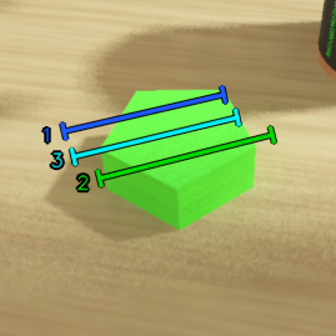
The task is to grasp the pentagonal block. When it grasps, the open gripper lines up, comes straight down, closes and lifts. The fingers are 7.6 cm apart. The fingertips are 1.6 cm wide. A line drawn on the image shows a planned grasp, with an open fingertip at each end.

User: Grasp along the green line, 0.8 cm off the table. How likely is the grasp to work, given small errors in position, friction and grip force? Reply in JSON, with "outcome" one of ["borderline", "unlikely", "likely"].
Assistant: {"outcome": "likely"}
